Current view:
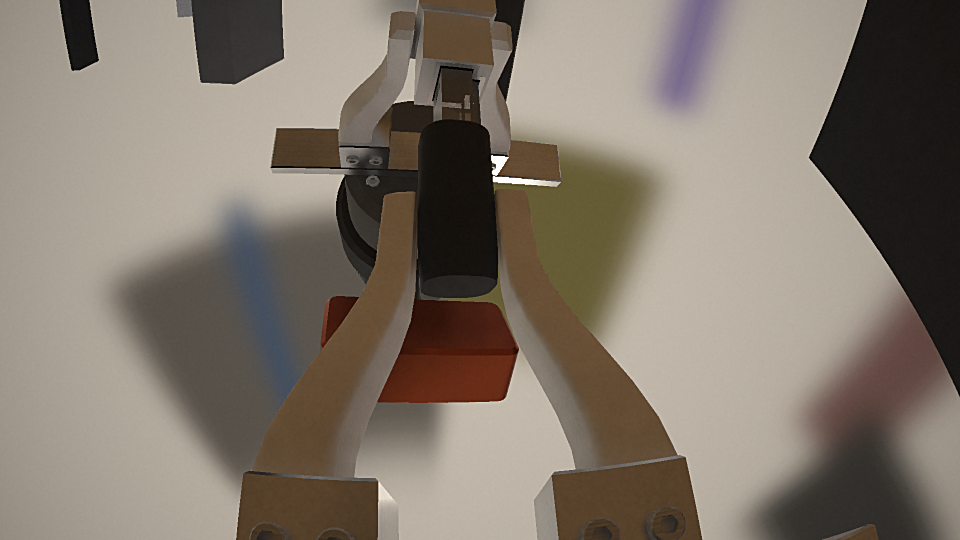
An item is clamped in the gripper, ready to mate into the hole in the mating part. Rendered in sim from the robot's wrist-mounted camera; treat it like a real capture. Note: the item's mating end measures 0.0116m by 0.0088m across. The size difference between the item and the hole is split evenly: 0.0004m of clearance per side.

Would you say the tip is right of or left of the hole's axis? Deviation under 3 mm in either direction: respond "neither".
neither
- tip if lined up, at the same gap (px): (452, 85)
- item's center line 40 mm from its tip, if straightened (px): (457, 251)
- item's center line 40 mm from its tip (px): (457, 251)
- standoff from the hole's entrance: 0 mm
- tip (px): (451, 86)
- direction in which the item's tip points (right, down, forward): [-0.05, -0.95, 0.32]
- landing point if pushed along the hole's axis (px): (451, 85)
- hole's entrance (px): (452, 85)
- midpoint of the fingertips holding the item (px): (455, 202)
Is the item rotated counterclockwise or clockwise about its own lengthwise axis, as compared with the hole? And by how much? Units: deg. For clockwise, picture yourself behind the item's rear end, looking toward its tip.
0 deg
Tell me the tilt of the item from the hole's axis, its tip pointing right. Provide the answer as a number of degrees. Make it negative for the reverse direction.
0
